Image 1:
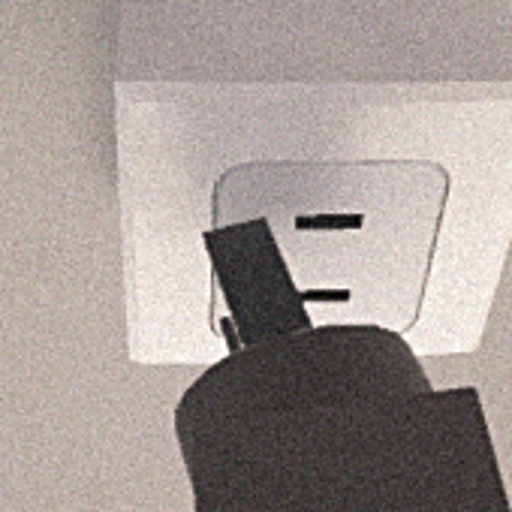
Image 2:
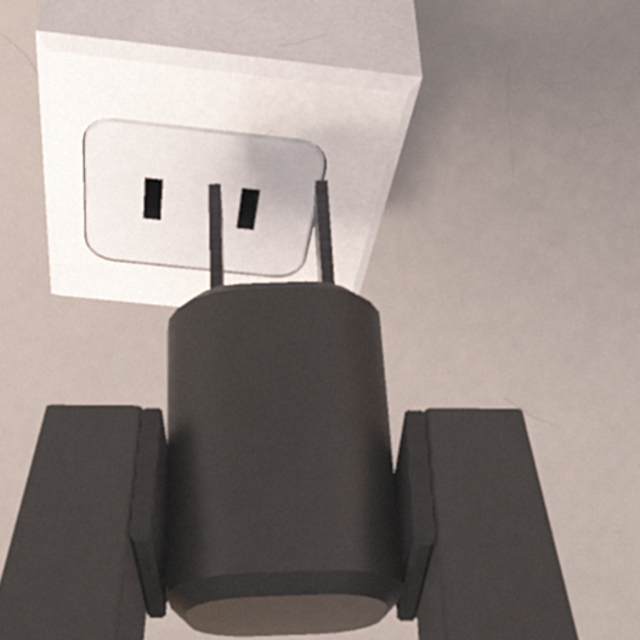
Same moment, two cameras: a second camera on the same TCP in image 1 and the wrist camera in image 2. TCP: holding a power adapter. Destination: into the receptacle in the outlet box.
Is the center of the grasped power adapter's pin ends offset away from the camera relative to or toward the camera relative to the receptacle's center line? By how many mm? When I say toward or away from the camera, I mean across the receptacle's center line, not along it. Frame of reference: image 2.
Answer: 9.5 mm toward

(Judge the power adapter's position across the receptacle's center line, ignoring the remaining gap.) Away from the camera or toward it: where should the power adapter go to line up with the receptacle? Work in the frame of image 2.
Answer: Away from it

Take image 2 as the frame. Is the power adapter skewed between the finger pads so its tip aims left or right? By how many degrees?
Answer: 3° left

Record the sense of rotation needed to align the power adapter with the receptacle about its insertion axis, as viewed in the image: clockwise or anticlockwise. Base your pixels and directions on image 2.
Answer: clockwise

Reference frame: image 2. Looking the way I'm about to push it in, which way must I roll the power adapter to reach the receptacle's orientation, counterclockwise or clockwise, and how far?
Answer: Clockwise, 8°.

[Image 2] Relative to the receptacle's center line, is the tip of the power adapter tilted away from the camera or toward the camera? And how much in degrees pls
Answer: 12° toward
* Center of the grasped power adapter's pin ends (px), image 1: (240, 271)
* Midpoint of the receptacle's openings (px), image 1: (324, 260)
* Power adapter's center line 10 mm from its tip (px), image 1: (268, 344)
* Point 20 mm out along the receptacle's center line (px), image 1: (347, 408)
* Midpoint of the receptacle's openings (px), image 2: (200, 204)
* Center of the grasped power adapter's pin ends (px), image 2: (267, 195)
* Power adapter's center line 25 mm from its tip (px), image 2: (275, 380)
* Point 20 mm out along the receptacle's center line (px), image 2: (191, 316)
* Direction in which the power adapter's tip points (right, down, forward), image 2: [-0.03, -0.92, 0.39]
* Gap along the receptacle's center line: 8.2 mm
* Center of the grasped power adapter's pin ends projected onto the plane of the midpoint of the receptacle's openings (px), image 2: (268, 151)
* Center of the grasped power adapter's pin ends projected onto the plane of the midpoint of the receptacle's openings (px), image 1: (236, 213)

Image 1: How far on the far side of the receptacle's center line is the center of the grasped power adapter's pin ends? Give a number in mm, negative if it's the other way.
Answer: -9.2

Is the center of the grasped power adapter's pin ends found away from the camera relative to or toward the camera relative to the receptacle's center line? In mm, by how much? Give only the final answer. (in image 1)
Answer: 9.2 mm toward
